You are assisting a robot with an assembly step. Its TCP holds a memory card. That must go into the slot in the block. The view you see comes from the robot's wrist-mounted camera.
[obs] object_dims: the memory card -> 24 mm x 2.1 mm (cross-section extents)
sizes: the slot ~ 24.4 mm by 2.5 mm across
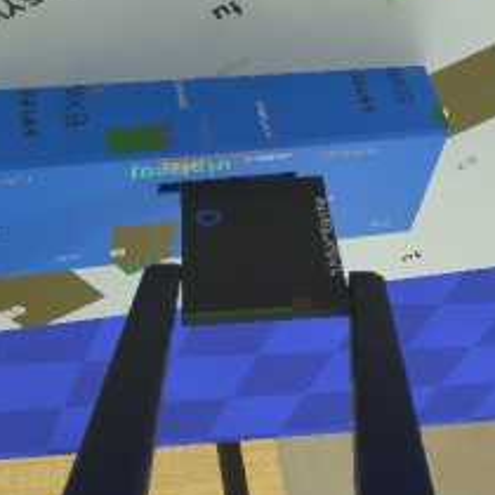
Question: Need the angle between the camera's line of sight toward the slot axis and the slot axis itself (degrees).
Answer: 54

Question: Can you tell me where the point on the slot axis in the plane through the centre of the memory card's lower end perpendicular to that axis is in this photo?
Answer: (232, 203)

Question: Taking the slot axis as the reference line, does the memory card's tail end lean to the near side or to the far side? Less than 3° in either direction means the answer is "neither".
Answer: near side

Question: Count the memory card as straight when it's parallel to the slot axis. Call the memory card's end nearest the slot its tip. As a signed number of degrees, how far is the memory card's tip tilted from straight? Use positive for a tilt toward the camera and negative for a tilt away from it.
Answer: -18°

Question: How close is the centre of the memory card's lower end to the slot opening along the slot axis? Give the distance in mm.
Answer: 4.4 mm

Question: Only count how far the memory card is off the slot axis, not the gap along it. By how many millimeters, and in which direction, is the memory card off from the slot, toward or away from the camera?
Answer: 4.6 mm toward the camera

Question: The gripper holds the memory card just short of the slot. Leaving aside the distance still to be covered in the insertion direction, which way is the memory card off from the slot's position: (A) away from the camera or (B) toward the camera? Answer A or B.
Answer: B

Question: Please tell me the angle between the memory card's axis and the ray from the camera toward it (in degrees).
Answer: 36

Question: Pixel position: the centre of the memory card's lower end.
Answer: (252, 182)

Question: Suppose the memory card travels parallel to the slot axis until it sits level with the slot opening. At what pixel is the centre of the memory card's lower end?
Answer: (247, 162)

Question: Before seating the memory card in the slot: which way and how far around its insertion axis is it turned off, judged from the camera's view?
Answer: counterclockwise 4°

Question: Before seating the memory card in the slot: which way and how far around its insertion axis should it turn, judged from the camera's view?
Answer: clockwise 4°

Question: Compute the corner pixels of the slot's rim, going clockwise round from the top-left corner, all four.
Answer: (159, 184), (296, 172), (294, 181), (158, 193)
